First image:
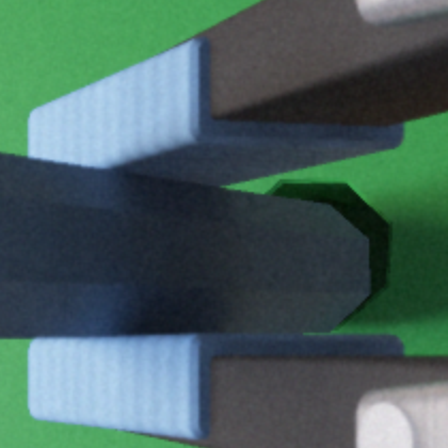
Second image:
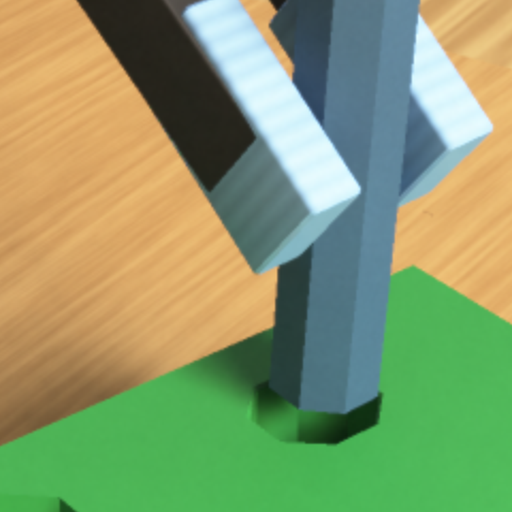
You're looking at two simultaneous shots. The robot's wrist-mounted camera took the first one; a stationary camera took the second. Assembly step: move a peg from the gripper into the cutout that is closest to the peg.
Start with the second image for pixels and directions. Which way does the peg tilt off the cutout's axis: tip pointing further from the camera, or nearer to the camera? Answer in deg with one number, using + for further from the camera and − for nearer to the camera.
4
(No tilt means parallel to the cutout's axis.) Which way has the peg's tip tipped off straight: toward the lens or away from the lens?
Away from the lens, by 4°.
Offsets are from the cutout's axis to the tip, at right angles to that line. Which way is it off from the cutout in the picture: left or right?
Right
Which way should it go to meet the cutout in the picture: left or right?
Left
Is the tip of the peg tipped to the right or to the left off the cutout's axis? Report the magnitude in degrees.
Left, 5°
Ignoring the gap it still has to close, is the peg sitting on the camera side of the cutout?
No
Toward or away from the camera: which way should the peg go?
Toward the camera
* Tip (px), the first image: x=302, y=269
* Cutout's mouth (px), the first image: x=308, y=254
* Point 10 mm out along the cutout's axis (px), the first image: x=282, y=249
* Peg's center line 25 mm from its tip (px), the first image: x=204, y=263
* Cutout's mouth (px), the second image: x=315, y=405
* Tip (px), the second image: x=324, y=377
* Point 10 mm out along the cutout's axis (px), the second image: x=314, y=342
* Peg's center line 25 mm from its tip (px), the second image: x=338, y=224
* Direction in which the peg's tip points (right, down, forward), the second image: [-0.07, 0.84, 0.55]
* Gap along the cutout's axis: 3.3 mm
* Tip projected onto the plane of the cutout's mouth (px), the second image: x=324, y=398
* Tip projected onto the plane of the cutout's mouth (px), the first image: x=311, y=271
